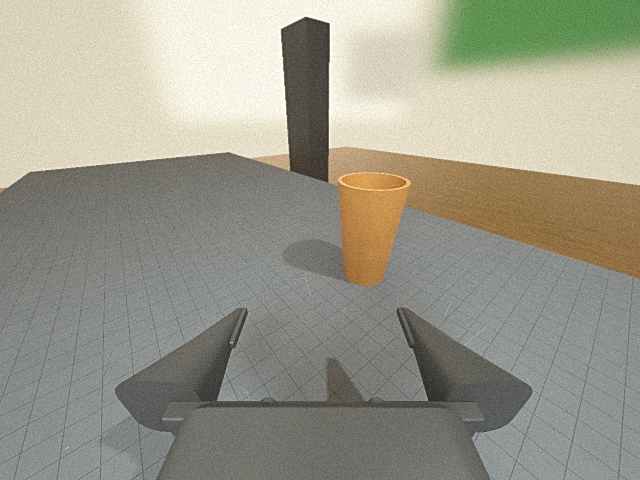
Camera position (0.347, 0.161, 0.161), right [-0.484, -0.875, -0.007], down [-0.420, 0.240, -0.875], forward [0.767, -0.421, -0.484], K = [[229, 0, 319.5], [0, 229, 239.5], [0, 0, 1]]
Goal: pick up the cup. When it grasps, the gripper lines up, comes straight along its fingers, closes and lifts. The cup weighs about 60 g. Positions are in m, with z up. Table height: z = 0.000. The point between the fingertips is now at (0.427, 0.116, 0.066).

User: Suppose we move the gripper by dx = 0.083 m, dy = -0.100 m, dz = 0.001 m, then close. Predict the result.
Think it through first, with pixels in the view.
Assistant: Open fingertips: (327, 219) and (408, 218)
Their height above the table: 0.067 m
Way in: clear.
The fingers overlap it by 0.030 m from their tips.
Width at the pads: 0.057 m
Once gripped, the pads press on it about 5° from head-on.
Weight: about 60 g
Center of mass: (367, 232)
The pads can hold that.
Answer: It's held firmly, and lifts cleanly.

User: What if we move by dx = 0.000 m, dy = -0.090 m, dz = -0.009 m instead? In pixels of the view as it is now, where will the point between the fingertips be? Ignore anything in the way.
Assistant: (429, 273)

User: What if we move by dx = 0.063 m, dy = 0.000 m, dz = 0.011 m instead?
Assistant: (279, 243)
